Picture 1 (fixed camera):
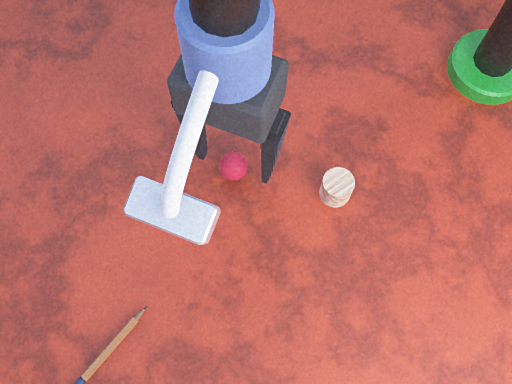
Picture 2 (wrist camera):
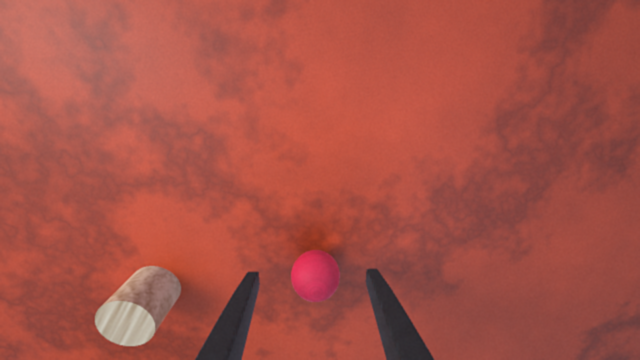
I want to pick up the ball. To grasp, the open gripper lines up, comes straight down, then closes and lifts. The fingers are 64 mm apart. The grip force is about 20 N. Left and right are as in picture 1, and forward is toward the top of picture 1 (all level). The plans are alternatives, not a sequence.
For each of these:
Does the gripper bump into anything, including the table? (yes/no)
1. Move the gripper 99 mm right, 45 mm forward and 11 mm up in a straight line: no
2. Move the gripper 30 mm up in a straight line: no
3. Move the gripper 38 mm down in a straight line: yes
